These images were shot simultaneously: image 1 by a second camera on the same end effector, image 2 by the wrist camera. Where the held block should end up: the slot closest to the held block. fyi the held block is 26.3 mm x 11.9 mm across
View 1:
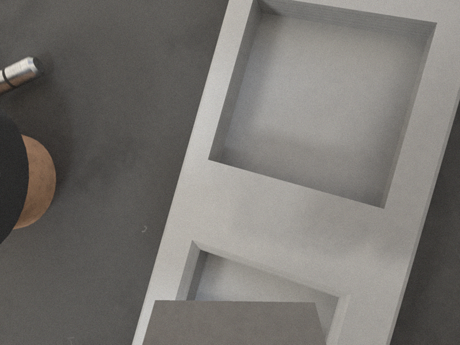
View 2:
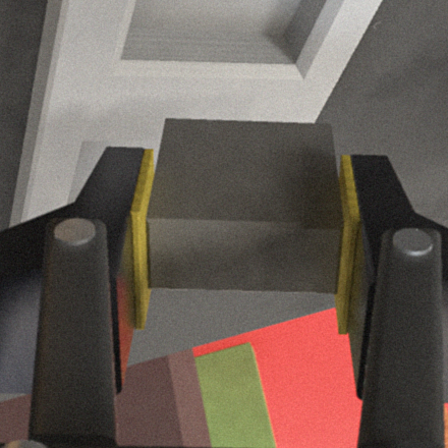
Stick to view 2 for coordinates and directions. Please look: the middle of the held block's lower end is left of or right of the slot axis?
left
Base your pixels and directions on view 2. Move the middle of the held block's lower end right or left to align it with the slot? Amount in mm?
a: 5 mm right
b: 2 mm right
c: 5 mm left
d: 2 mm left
b
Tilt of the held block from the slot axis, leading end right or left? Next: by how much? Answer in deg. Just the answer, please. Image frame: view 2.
8° right
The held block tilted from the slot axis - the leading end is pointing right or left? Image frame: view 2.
right
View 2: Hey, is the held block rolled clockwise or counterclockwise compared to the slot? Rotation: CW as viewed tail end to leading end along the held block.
counterclockwise
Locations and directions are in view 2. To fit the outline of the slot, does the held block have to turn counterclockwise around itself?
no
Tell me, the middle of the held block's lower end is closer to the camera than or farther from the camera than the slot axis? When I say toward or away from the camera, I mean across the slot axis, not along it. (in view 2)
farther
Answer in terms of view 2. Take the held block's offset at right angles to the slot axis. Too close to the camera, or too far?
Too far.
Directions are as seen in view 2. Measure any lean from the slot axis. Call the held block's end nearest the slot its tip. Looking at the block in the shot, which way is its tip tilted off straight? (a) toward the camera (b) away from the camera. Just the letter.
b
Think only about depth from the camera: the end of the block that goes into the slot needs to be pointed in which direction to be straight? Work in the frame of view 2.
Toward the camera
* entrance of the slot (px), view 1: (253, 314)
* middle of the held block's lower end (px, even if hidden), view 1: (234, 327)
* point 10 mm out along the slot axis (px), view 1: (243, 328)
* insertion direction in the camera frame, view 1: [0.26, 0.07, 0.96]
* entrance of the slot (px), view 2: (227, 35)
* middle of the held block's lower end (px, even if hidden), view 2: (247, 151)
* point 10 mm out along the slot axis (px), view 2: (239, 79)
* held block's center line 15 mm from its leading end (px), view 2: (245, 203)
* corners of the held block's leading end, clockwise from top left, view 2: (169, 119), (327, 124), (322, 181), (170, 176)
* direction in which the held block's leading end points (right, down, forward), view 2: [-0.01, -0.49, 0.87]
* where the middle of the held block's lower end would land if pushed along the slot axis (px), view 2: (221, 50)
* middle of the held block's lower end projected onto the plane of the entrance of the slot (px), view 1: (258, 297)
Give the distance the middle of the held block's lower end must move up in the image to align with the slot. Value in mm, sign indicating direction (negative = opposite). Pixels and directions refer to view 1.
-4
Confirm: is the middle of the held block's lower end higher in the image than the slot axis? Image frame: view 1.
yes
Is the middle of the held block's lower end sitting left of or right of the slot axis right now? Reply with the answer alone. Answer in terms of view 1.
right
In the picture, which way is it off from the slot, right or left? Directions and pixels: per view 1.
right
